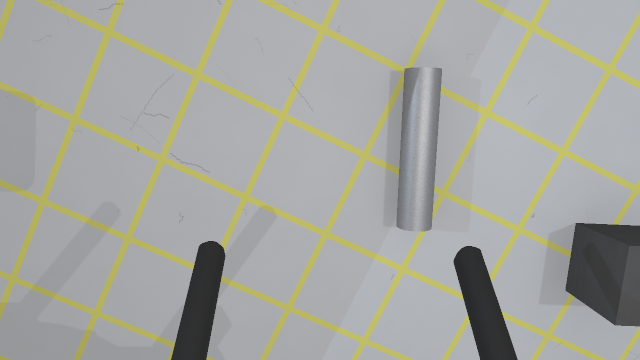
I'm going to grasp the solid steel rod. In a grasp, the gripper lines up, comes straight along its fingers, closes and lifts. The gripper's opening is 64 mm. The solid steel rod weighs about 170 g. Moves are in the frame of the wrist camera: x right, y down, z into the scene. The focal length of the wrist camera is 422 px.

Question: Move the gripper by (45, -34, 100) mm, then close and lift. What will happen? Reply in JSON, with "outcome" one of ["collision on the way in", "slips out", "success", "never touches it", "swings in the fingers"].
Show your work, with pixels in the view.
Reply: Open fingertips: (357, 151) and (480, 155)
Their height above the table: 9 mm
Way in: clear.
The fingers overlap it by 14 mm from their tips.
Width at the pads: 17 mm
Once gripped, the pads press on it about 5° from head-on.
Weight: about 170 g
Center of mass: (418, 150)
The pads can hold that.
Answer: {"outcome": "success"}

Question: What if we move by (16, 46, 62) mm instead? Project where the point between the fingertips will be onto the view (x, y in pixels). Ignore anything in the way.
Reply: (370, 334)

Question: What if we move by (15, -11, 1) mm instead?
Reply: (394, 212)
